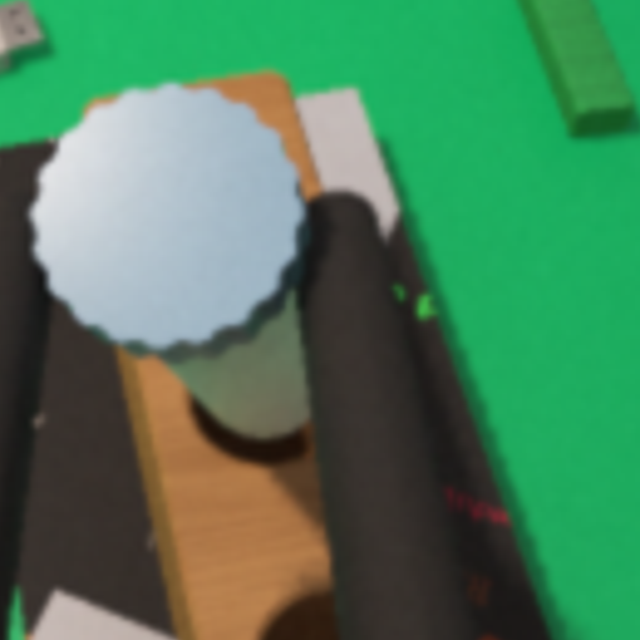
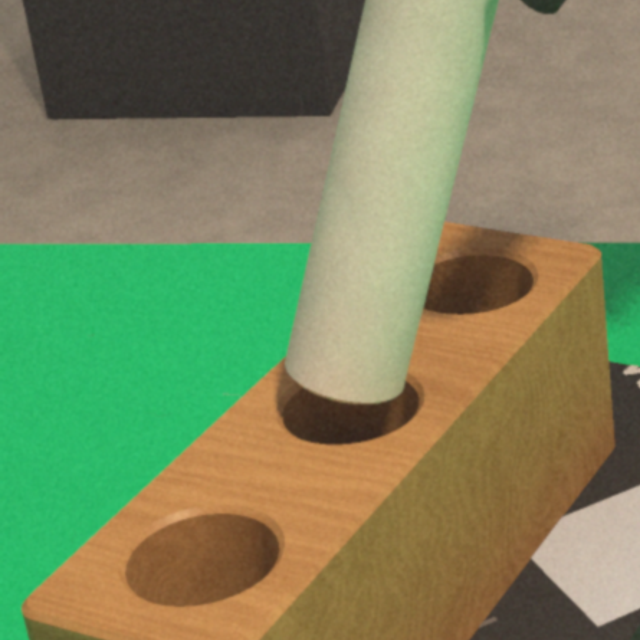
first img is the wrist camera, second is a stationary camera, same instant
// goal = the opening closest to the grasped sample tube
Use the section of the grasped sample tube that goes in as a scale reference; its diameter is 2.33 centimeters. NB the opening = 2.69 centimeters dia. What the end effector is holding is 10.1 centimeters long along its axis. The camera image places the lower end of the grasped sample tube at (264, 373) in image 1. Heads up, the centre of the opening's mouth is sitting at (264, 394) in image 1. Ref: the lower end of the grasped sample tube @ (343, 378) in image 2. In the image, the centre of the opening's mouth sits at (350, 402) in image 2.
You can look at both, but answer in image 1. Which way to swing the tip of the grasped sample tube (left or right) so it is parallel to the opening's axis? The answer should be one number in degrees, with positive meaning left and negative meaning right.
+7

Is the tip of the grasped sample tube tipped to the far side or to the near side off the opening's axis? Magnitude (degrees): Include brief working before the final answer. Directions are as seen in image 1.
Tip at (264, 373)
50 mm back along its center line: (228, 314)
If it were straight, that would be at (284, 217)
The difference has a component of 92.6 px to the near side
At about 5.83 px/mm, that's 92.6 / 5.83 = 15.9 mm
Its rear end leans asin(15.9 / 50) = 19° that way, so its tip points to the far side
=> Far side, 19°

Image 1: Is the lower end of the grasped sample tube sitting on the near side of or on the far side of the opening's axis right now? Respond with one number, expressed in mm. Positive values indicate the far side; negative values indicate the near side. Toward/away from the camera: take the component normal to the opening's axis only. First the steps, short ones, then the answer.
Image 1: tip at (264, 373), opening at (264, 394)
Image 2: tip at (343, 378), opening at (350, 402)
Let g be the gap along the axis, d the offset away from image 1's camera, and s the offset to the right in image 1
s ≈ -0.5 mm
In image 1 it looks 3.8 mm out along the axis: 0.45 g + 0.89 d = 3.8
In image 2 it looks 4.9 mm out along the axis: 0.85 g - 0.3 d + 0.43 s = 4.9
Solving: g = 6.4 mm, d = 1.0 mm
=> +1.0
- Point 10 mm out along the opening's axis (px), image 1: (267, 369)
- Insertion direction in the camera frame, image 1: [0.00, 0.52, 0.86]
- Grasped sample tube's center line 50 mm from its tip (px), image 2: (399, 138)
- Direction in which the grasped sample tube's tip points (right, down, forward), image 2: [-0.25, 0.91, 0.33]
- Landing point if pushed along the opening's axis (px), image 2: (347, 406)
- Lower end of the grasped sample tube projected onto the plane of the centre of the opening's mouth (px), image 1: (262, 389)

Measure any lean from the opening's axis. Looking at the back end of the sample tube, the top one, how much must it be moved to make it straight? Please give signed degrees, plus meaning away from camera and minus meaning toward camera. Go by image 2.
-5°

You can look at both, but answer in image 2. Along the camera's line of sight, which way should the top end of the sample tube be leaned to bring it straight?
Toward the camera
